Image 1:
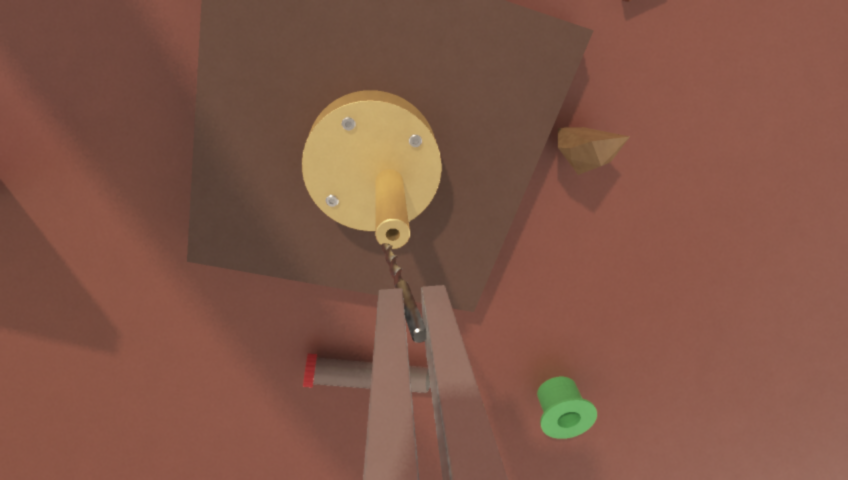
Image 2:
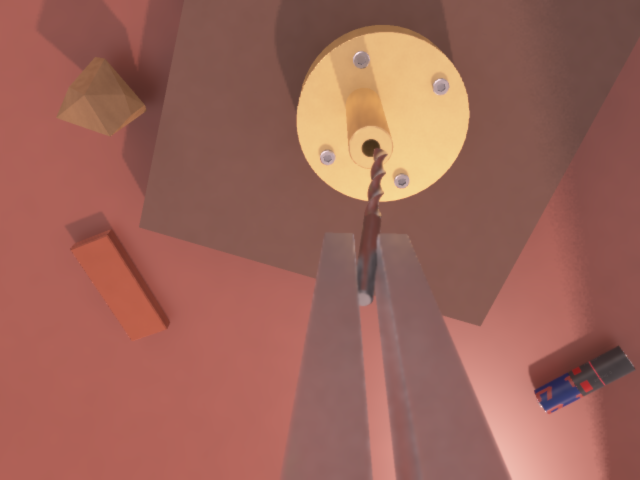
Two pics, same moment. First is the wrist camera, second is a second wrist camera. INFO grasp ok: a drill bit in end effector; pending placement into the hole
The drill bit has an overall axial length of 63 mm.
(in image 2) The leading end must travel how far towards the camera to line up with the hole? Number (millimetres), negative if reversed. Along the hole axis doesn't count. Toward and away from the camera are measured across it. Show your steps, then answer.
Image 2: leading end at (380, 152), hole at (370, 148)
Image 1: leading end at (387, 245), hole at (392, 234)
Let g be the gap along the axis, d the offset away from image 2's camera, and s the offset to the right in image 2
s ≈ 2.6 mm
In image 2 it looks 1.6 mm out along the axis: 0.31 g + 0.95 d - 0.02 s = 1.6
In image 1 it looks 3.9 mm out along the axis: 0.49 g - 0.85 d + 0.2 s = 3.9
Solving: g = 6.3 mm, d = -0.3 mm
Answer: -0.3

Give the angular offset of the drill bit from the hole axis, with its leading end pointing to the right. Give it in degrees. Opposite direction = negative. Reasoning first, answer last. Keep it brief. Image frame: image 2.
Leading end at (380, 152)
50 mm back along its center line: (367, 260)
If it were straight, that would be at (397, 229)
The difference has a component of 36.3 px to the left
At about 4.79 px/mm, that's 36.3 / 4.79 = 7.6 mm
Its back end leans asin(7.6 / 50) = 9° that way, so its leading end points to the right
Answer: 9

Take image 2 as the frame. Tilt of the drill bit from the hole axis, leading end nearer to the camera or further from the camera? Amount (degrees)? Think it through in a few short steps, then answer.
Leading end at (380, 152)
50 mm back along its center line: (367, 260)
If it were straight, that would be at (397, 229)
The difference has a component of 26.9 px further from the camera
At about 4.22 px/mm, that's 26.9 / 4.22 = 6.4 mm
Its back end leans asin(6.4 / 50) = 7° that way, so its leading end points nearer to the camera
Answer: 7° nearer

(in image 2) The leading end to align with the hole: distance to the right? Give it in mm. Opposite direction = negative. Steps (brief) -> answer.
Leading end at (380, 152), hole at (370, 148)
Gap along the axis ≈ 6.3 mm
Pushed straight in, it lands at (379, 145)
Its miss has a component of 8.9 px to the right
Scale that way ≈ 3.46 px/mm
Offset = 8.9 / 3.46 = 2.6 mm
Answer: -2.6
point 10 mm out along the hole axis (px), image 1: (393, 248)
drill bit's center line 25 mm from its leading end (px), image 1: (397, 273)
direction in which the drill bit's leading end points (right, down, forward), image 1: [-0.21, -0.35, 0.91]
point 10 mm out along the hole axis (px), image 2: (372, 159)
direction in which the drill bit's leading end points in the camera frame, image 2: [0.15, -0.59, 0.79]
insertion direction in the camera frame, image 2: [0.03, -0.46, 0.89]
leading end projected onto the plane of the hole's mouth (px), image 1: (386, 237)

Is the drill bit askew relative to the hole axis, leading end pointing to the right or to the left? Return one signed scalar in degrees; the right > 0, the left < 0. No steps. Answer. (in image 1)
-7

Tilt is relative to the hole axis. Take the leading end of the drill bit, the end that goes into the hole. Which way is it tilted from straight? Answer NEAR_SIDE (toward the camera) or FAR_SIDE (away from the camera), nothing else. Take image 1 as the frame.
FAR_SIDE

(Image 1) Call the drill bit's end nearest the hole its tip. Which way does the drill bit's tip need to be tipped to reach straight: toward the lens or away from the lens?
Toward the lens, by 9°.
